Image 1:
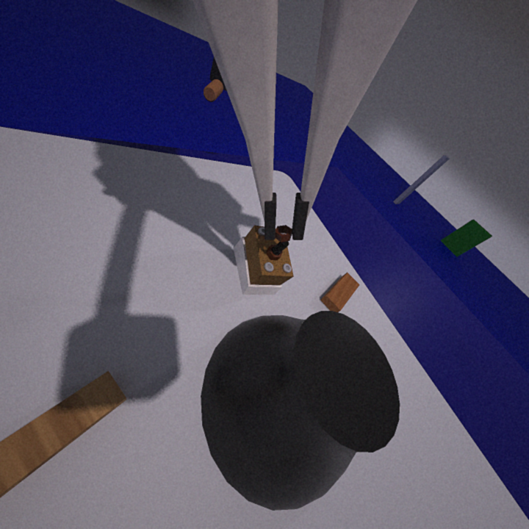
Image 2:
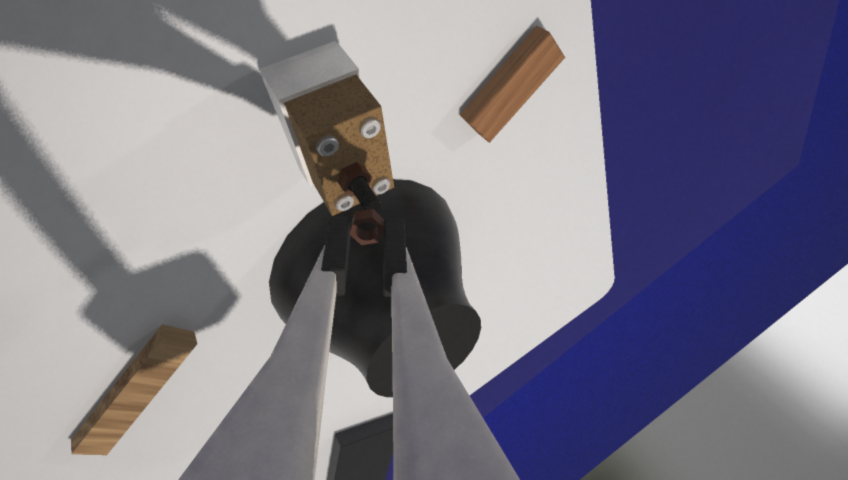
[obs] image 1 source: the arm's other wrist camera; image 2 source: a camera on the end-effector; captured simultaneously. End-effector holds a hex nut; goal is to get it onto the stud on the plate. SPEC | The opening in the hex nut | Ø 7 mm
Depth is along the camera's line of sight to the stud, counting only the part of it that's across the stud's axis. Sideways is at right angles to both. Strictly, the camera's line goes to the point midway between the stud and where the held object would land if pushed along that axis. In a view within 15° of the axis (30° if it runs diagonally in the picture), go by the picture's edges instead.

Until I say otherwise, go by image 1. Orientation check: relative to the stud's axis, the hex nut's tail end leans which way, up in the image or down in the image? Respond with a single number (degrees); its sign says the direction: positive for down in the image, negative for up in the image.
-30

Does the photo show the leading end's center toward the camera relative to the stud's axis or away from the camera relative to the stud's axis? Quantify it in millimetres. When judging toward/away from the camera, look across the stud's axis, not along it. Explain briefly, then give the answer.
Image 1: leading end at (283, 236), stud at (285, 242)
Image 2: leading end at (367, 222), stud at (373, 208)
Let g be the gap along the axis, d the offset away from image 1's camera, and s the offset downward in image 1
s ≈ -3.5 mm
In image 1 it looks 1.3 mm out along the axis: 0.71 g + 0.7 d + 0.01 s = 1.3
In image 2 it looks 2.6 mm out along the axis: 0.8 g - 0.28 d + 0.54 s = 2.6
Solving: g = 4.6 mm, d = -2.8 mm
So: Toward, 2.8 mm

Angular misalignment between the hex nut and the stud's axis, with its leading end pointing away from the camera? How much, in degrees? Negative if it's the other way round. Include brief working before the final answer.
Leading end at (283, 236)
10 mm back along its center line: (284, 223)
If it were straight, that would be at (292, 228)
The difference has a component of 0.9 px toward the camera
At about 1.15 px/mm, that's 0.9 / 1.15 = 0.8 mm
Its tail end leans asin(0.8 / 10) = 5° that way, so its leading end points away from the camera
So: 5
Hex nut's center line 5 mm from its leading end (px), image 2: (366, 231)
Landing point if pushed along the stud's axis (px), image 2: (361, 212)
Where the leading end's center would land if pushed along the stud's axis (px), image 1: (279, 240)

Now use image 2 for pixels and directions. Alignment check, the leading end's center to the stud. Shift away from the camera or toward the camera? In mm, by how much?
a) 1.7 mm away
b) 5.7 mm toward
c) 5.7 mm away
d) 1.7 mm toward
a

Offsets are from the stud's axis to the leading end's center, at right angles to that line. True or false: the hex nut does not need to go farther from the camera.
False
